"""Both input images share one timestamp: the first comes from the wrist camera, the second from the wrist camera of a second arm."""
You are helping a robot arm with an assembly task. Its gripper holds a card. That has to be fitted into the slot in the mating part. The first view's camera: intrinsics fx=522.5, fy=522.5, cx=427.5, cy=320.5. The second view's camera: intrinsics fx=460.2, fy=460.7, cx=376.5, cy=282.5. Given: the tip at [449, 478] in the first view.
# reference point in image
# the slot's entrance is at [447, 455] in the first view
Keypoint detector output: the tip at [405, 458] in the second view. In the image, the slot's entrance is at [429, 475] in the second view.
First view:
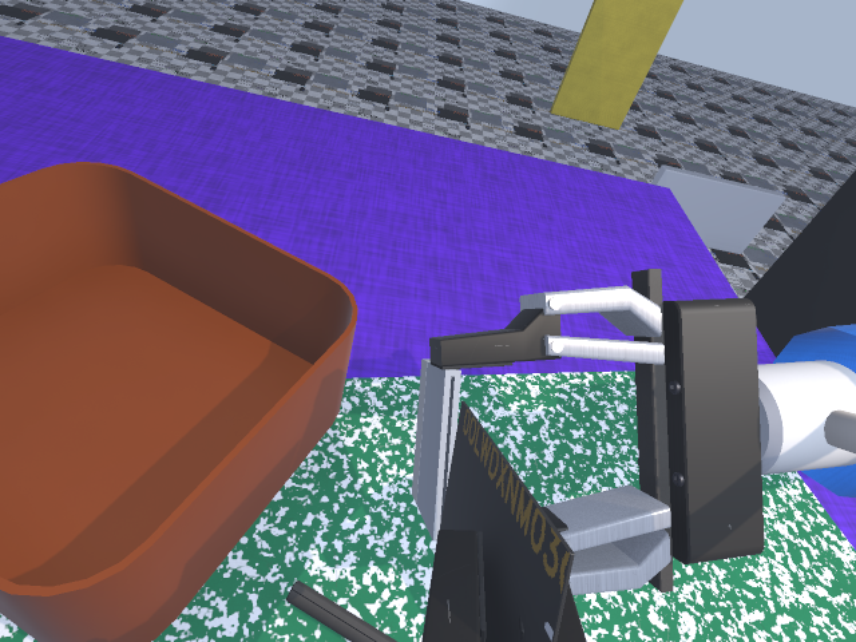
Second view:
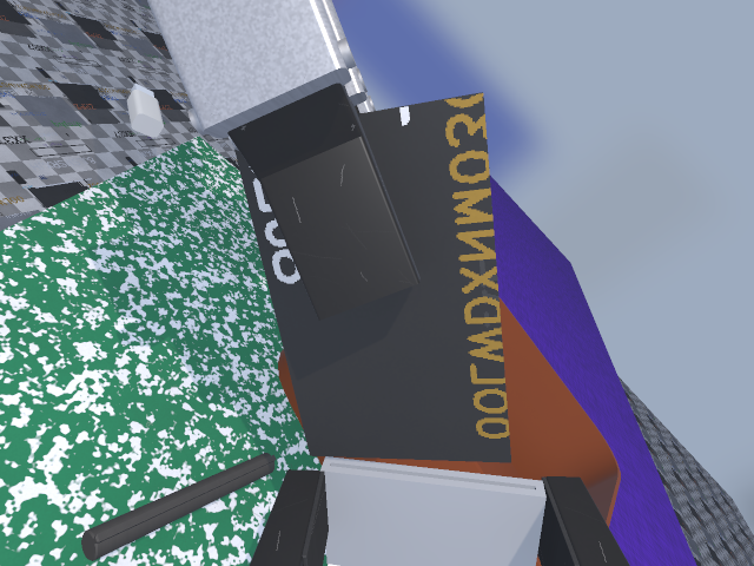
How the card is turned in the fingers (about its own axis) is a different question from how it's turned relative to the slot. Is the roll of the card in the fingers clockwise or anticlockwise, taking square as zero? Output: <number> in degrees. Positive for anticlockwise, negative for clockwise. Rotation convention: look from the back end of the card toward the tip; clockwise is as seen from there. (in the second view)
-9
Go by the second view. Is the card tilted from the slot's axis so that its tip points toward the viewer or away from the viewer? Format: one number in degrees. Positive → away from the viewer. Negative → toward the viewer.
-2
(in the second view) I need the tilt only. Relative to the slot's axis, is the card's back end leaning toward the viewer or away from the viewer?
Away
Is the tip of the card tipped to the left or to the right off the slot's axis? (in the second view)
Right
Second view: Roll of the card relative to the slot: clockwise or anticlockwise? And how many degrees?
3° clockwise
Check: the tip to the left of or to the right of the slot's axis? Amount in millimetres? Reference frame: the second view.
6.5 mm left
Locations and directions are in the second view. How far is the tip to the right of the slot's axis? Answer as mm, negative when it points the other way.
-6.5
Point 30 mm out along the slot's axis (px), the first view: [469, 482]
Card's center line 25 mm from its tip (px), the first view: [465, 517]
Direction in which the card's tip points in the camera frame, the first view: [-0.15, -0.15, 0.98]
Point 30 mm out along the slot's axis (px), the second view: [432, 379]
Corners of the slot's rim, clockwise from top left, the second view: [334, 463], [531, 485], [531, 489], [333, 466]
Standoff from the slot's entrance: 5.0 mm
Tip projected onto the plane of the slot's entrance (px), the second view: [405, 473]
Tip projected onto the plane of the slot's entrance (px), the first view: [446, 474]
